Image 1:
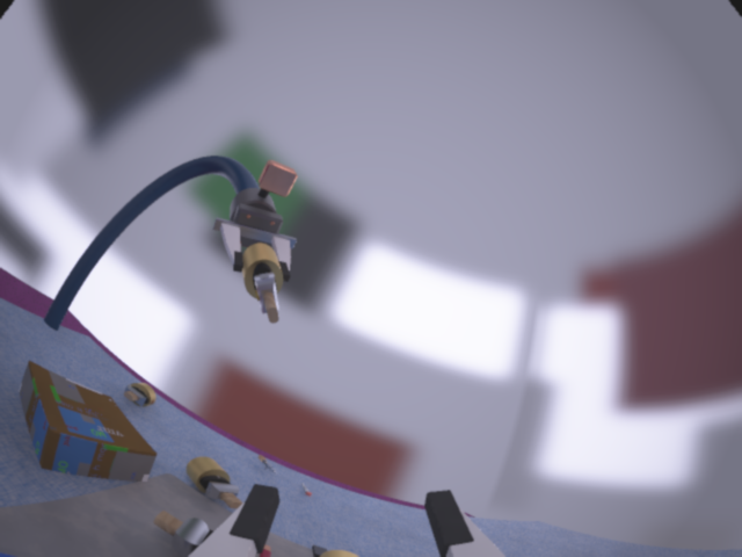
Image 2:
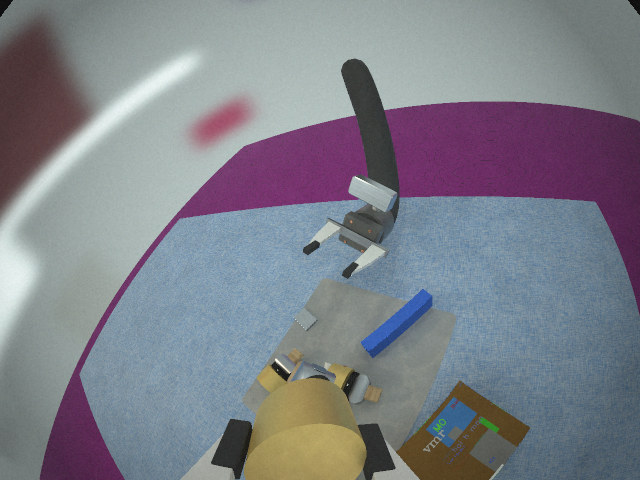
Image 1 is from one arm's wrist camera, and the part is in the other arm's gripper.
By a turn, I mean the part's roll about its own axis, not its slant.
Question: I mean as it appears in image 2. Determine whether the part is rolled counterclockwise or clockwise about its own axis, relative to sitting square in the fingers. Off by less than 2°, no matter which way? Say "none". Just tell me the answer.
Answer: Clockwise

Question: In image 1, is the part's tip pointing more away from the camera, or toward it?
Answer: Toward

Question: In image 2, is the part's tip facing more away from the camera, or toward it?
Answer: Away
